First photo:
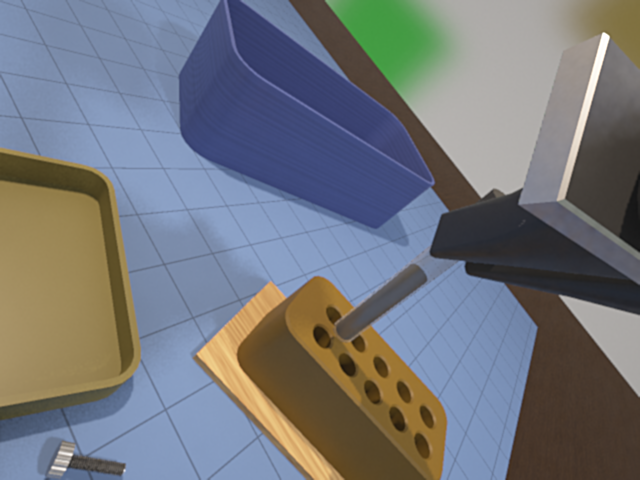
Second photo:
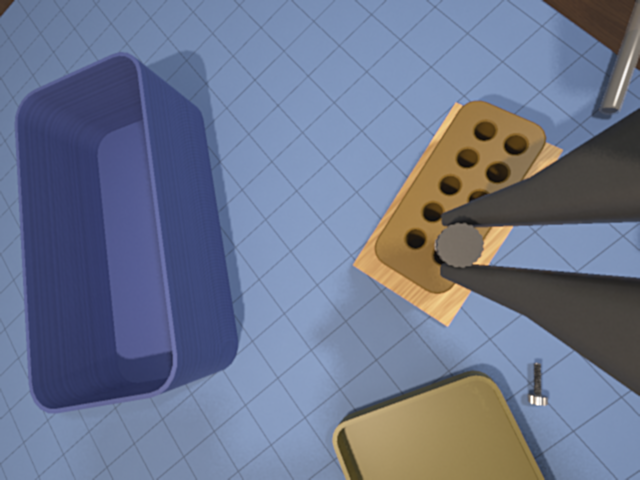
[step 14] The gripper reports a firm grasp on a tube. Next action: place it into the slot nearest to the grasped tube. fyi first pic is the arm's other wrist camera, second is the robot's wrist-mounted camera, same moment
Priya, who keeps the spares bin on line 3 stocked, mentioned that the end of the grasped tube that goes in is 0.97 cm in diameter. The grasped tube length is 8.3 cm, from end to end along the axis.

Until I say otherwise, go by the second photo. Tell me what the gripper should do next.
Swing the tube's tail end 7° up in the image, pivoting on its tip. Shift the tube 4.4 mm down in the image. Then push it straight in.
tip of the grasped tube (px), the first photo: [342, 332]
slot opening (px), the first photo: [323, 336]
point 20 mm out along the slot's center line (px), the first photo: [355, 315]
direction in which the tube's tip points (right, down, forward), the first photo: [-0.54, 0.60, 0.59]
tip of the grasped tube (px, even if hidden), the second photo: [444, 245]
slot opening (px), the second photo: [443, 255]
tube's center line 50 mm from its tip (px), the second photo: [451, 245]
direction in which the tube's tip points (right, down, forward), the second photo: [0.28, 0.01, 0.96]
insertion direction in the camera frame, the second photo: [0.29, 0.12, 0.95]
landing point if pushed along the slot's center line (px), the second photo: [443, 246]
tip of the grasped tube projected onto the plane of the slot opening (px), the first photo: [330, 339]
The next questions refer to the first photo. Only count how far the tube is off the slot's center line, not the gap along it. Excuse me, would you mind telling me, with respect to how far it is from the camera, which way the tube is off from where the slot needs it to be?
Too far from the camera
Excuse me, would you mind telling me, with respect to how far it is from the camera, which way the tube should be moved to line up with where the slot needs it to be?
Nearer the camera
